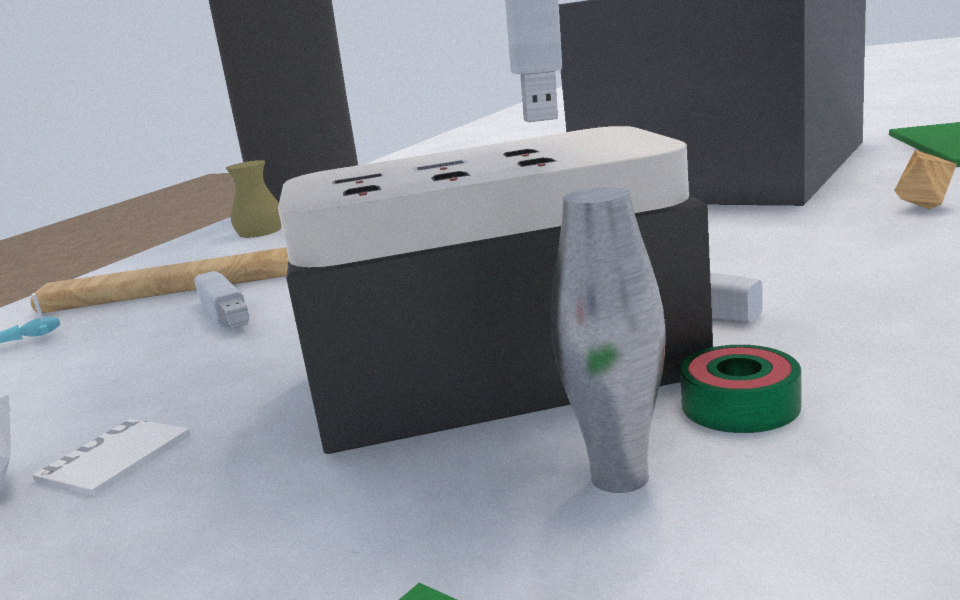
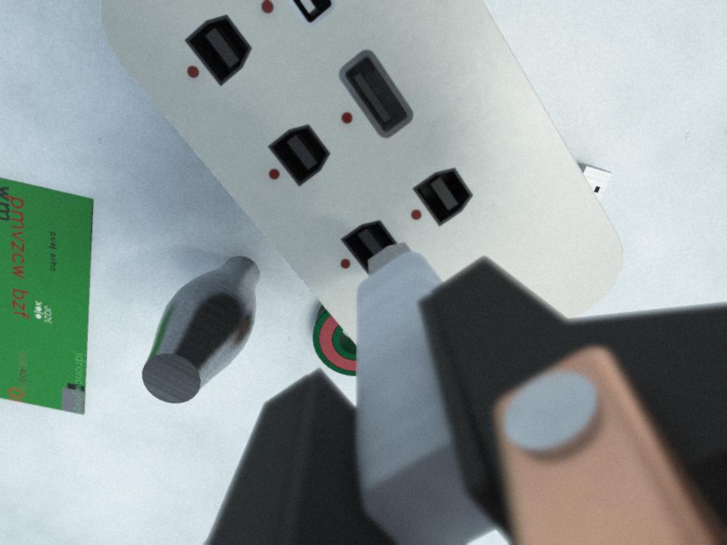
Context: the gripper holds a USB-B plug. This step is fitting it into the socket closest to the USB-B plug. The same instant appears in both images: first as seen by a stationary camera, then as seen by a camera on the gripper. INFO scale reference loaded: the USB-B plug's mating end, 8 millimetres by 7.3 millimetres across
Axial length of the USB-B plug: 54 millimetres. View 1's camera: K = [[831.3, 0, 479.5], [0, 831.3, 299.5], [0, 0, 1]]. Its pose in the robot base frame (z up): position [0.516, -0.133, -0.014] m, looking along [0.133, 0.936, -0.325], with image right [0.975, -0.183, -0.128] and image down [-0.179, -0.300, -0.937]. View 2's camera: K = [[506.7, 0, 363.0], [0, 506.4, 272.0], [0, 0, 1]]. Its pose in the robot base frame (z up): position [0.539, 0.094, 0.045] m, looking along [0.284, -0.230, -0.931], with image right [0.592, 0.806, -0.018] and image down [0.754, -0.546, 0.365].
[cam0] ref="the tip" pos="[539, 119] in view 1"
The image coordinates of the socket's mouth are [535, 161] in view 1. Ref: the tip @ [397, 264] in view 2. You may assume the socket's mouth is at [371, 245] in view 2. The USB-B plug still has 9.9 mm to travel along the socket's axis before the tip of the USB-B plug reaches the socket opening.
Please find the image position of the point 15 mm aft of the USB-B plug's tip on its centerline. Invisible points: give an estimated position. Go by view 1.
[535, 59]

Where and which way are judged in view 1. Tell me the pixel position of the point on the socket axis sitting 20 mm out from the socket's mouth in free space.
[526, 82]

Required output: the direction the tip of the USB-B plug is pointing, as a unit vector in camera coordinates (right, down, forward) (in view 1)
[0.09, 0.95, 0.31]

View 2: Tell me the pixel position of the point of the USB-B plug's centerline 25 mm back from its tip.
[410, 333]

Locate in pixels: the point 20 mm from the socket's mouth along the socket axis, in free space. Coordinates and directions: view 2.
[371, 283]

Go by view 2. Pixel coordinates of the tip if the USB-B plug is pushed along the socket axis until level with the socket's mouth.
[395, 247]

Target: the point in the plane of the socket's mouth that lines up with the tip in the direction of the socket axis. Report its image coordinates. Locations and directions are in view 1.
[543, 157]

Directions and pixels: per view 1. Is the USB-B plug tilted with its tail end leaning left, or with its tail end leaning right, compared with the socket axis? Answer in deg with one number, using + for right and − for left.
2

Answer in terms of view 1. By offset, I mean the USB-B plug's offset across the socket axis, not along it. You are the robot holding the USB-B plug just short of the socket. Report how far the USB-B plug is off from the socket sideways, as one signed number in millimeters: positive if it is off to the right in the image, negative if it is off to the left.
+2 mm

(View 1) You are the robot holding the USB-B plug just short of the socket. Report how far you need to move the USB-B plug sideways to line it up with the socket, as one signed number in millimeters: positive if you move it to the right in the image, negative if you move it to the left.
-2 mm

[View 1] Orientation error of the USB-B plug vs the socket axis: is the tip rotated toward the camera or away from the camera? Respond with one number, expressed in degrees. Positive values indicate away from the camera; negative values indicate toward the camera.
-1

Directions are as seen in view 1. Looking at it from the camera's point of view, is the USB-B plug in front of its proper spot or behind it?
behind

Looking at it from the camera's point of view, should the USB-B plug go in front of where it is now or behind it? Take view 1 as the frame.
front

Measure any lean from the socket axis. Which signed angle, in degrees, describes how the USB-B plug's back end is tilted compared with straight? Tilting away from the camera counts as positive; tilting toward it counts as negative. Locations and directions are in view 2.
+2°

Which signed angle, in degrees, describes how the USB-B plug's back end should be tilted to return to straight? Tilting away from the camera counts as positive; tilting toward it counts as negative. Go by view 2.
-2°

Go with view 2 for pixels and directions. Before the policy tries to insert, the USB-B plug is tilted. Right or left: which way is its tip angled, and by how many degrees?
Left, 2 degrees

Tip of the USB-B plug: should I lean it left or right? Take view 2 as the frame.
Right.
